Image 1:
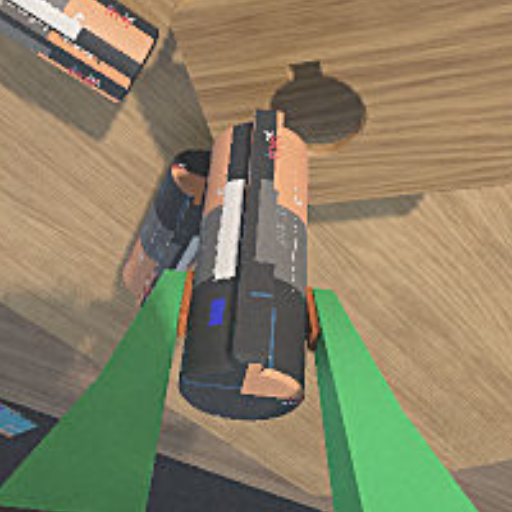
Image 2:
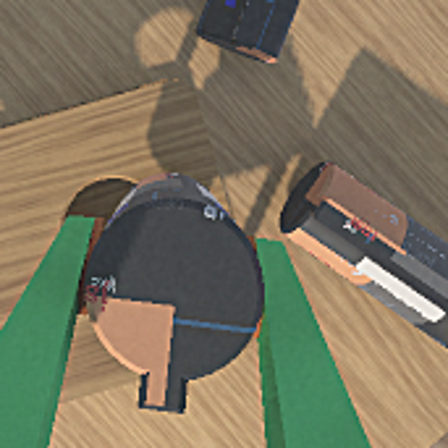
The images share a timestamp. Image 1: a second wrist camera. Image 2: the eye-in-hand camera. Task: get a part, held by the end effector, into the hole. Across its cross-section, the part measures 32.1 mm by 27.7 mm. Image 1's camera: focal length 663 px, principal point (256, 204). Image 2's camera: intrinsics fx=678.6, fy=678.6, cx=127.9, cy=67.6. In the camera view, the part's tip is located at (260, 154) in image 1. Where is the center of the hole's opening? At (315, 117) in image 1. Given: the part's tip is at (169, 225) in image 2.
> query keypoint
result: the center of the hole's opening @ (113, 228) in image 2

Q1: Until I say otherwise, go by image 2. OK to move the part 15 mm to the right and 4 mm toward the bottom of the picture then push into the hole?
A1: Not yet. That move goes the wrong way. Swing the part's back end 3 deg to the right and 5 deg toward the bottom of the picture, pivoting on its tip. Roll it 22 deg anticlockwise, as seen from its back end. Move the part 15 mm to the left and 4 mm toward the bottom of the picture. Then push it straight in.
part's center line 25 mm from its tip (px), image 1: (254, 223)
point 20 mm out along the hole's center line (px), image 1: (312, 162)
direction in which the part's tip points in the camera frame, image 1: [0.06, -0.77, 0.64]
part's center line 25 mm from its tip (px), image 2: (170, 240)
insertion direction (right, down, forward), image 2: [0.00, 0.01, 1.00]
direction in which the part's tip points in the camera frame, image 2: [0.05, 0.10, 0.99]
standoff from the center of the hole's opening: 14 mm
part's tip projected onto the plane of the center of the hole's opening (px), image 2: (166, 214)
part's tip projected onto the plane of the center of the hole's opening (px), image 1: (265, 123)

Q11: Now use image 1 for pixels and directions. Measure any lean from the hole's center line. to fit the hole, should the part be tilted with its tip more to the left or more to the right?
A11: right

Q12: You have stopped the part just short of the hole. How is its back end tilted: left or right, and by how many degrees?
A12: Right, 3°
